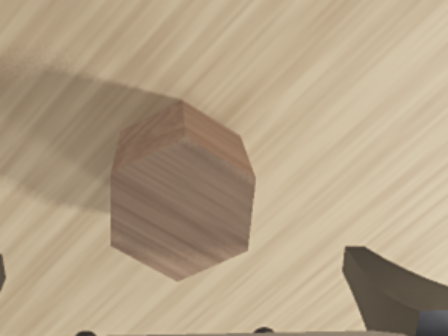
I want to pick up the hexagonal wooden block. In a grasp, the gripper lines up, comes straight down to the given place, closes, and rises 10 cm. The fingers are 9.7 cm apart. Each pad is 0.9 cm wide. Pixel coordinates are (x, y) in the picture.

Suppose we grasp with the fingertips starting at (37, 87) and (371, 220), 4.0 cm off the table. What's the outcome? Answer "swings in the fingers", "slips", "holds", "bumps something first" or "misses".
misses
